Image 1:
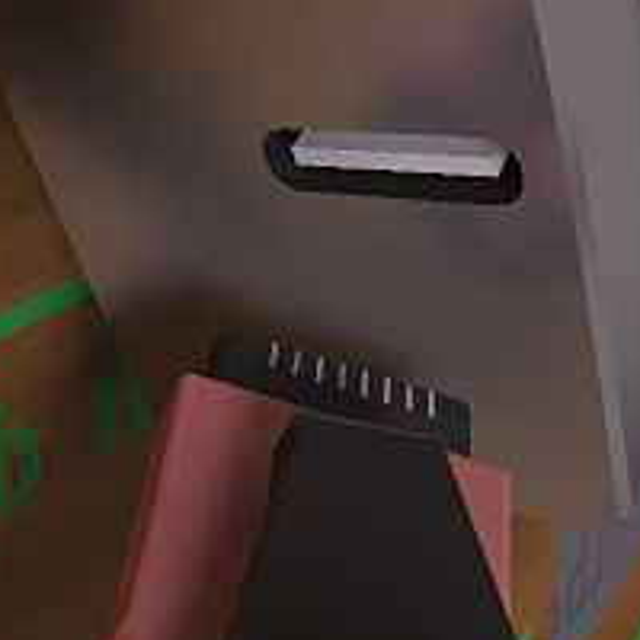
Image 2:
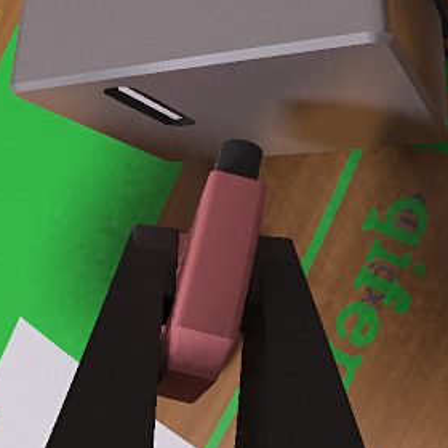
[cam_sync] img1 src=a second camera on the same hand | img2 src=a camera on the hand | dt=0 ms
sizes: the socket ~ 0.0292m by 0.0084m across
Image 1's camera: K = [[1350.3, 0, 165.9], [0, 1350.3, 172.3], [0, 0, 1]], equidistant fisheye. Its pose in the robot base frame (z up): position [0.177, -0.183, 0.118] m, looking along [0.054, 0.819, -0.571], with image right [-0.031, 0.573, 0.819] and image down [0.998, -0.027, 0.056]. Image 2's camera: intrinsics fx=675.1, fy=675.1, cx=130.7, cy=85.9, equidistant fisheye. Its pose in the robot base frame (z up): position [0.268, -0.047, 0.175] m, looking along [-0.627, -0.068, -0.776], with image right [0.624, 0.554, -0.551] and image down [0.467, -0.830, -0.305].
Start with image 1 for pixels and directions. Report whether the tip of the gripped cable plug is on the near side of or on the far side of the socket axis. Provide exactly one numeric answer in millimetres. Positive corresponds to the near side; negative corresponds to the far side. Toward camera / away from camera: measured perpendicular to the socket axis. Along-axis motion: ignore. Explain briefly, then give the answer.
Image 1: leading end at x=341, y=388, socket at x=388, y=166
Image 2: leading end at x=231, y=175, socket at x=152, y=108
Let g be the gap along the axis, d the offset away from image 1's camera, and s the offset to the right in image 1
s ≈ 7.5 mm
In image 1 it looks 22.1 mm out along the axis: 0.71 g + 0.7 d - 0.03 s = 22.1
In image 2 it looks 16.9 mm across the axis (right is positive): 1.0 d + 0.03 s = 16.9
Solving: g = 15.0 mm, d = 16.7 mm
Answer: -16.7
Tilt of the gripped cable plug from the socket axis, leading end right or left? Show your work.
Leading end at x=341, y=388
10 mm back along its center line: x=333, y=460
If it were straight, that would be at x=300, y=458
The difference has a component of 28.7 px right
At about 10.02 px/mm, that's 28.7 / 10.02 = 2.9 mm
Its rear end leans asin(2.9 / 10) = 17° that way, so its leading end points left
Answer: Left
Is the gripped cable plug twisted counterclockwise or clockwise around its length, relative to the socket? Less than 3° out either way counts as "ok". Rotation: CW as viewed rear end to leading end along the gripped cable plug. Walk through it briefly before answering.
Across its leading end, its midline runs from x=212, y=347 to x=466, y=426
Matched to the socket, that would run from x=212, y=403 to x=476, y=371
So it's rolled about 34° clockwise
Answer: Clockwise
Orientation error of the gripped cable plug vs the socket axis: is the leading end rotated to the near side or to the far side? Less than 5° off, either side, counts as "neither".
Far side
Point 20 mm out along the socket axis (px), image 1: x=307, y=297
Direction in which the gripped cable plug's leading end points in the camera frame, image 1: [0.17, -0.60, 0.79]
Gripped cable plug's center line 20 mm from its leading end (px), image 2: x=211, y=266
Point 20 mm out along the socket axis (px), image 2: x=145, y=200
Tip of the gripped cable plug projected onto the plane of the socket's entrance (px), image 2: x=234, y=104
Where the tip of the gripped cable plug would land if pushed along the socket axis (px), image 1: x=395, y=293
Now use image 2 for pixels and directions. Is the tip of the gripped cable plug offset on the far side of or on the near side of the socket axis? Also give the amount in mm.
Near side, 5.9 mm
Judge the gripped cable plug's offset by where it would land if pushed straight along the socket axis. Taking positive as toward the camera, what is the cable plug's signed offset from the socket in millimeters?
+5.9 mm
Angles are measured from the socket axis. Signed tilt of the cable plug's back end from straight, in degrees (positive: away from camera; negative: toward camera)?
-18°
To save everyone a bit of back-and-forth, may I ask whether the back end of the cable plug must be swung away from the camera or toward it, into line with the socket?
Away
